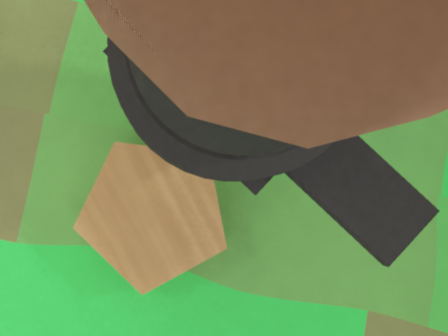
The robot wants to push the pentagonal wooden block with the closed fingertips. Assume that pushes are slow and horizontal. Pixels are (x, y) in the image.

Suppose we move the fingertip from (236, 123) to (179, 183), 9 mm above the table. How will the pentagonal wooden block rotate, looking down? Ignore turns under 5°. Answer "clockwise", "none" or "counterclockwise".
none
